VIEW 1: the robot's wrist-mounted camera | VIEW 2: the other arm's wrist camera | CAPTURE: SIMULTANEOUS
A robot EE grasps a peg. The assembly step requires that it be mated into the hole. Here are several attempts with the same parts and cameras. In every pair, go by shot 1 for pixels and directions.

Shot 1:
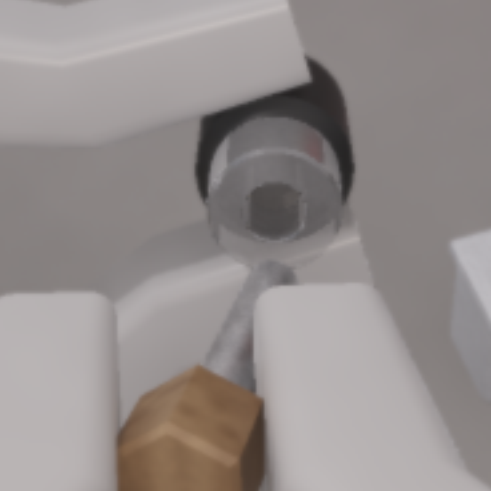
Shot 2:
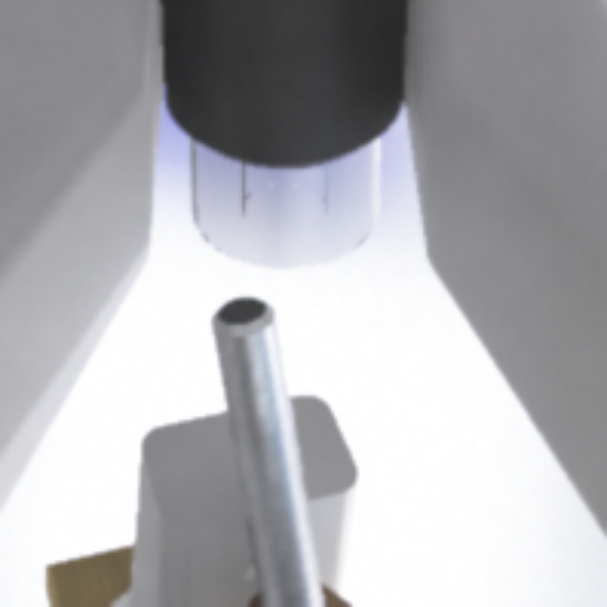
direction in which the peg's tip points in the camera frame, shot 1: [0.25, -0.40, 0.88]

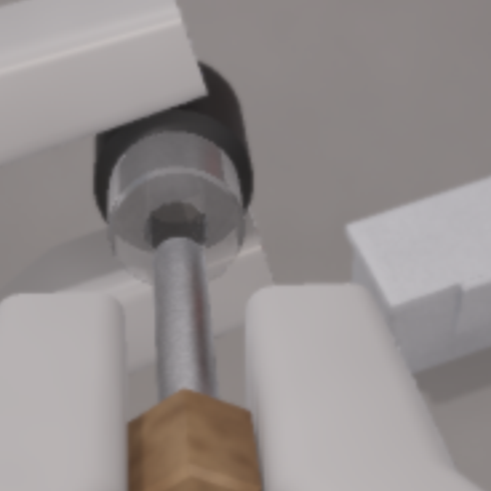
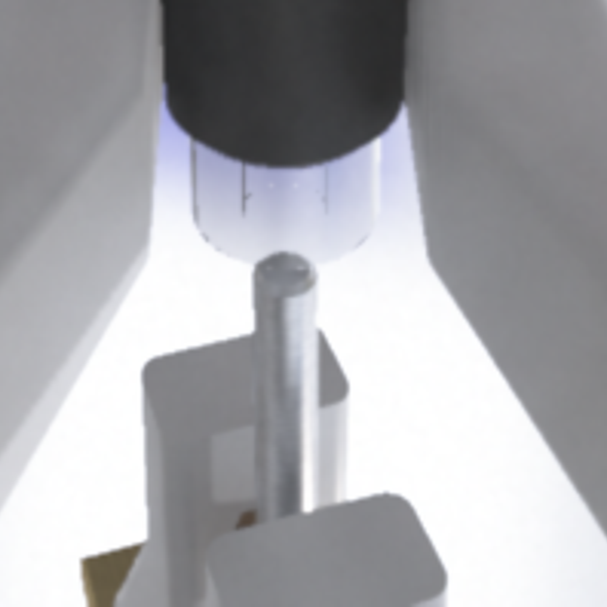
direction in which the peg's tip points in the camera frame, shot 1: [-0.02, -0.52, 0.86]

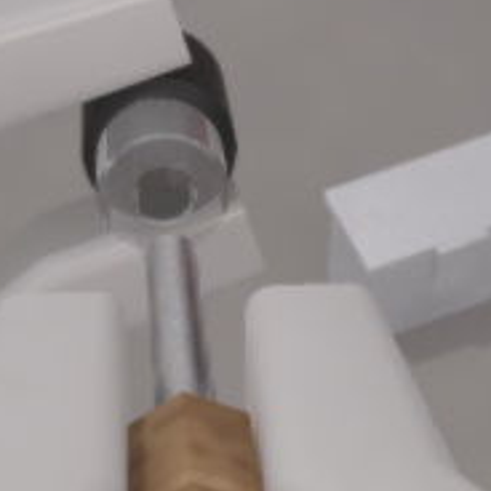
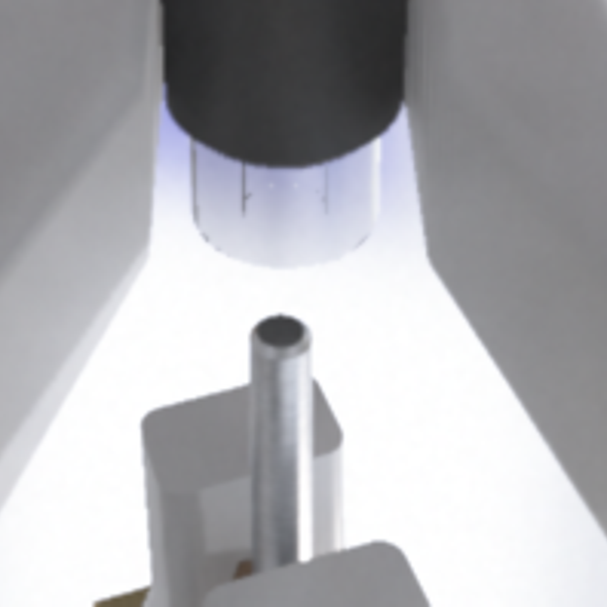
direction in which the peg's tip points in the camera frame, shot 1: [-0.04, -0.53, 0.85]
